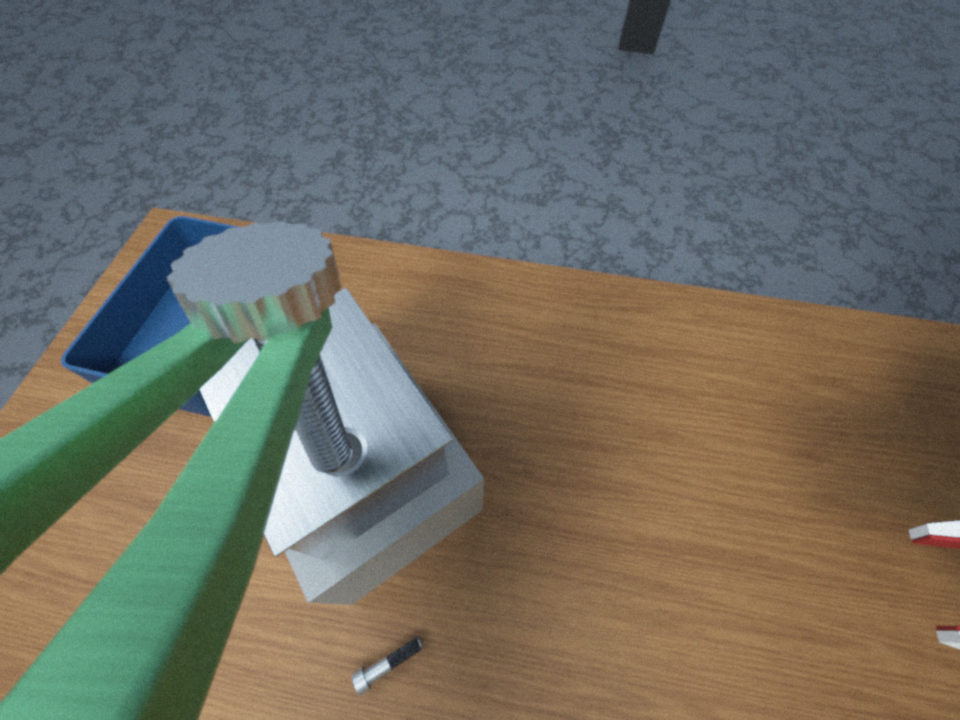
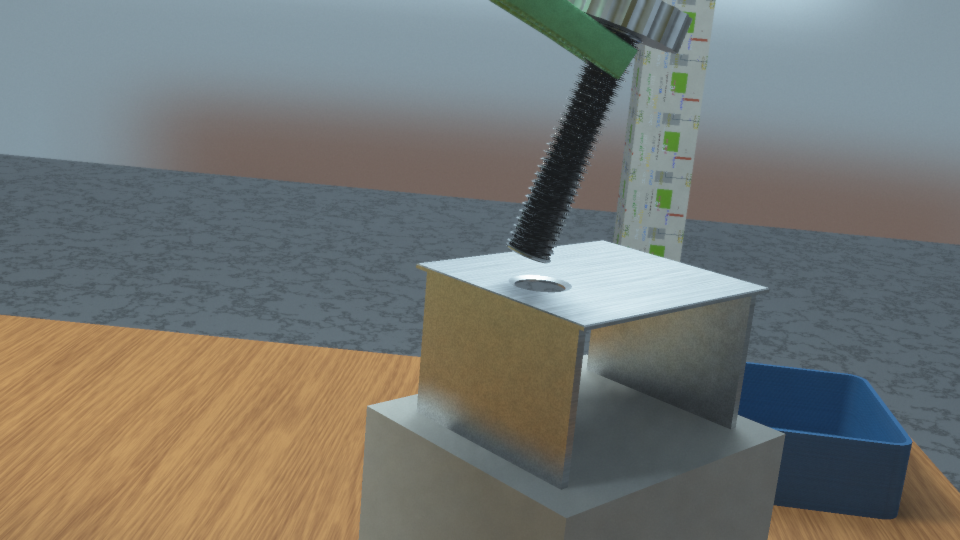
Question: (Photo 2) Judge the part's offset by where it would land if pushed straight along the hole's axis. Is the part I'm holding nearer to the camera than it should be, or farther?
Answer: It's nearer than it should be.

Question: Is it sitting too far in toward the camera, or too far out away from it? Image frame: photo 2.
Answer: Too far in toward the camera

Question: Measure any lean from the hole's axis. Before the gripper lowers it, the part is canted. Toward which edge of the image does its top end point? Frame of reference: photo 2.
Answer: Right

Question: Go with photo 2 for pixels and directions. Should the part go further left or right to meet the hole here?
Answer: right

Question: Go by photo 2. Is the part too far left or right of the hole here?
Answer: left

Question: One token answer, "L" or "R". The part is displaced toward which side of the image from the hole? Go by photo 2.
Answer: L

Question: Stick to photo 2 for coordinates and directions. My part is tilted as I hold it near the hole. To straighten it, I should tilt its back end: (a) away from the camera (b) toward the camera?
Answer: b

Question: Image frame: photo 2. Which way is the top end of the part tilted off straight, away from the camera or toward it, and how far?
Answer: Away from the camera, 4 degrees

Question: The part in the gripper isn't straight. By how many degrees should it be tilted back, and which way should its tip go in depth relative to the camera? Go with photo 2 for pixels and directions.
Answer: 4°, tip away from the camera
